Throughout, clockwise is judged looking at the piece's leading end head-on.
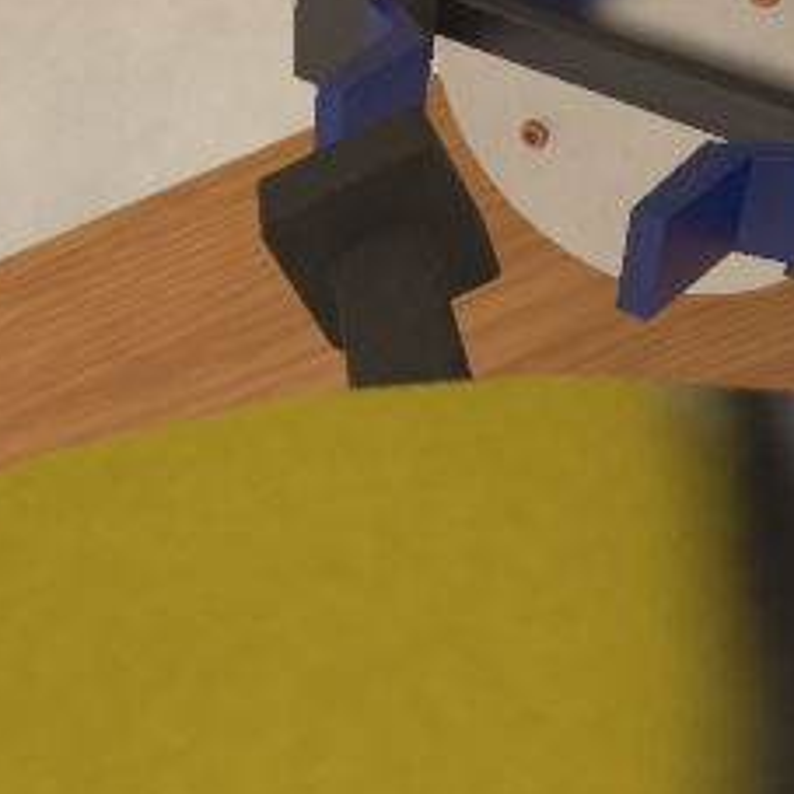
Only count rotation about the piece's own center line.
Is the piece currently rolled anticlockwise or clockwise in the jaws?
clockwise
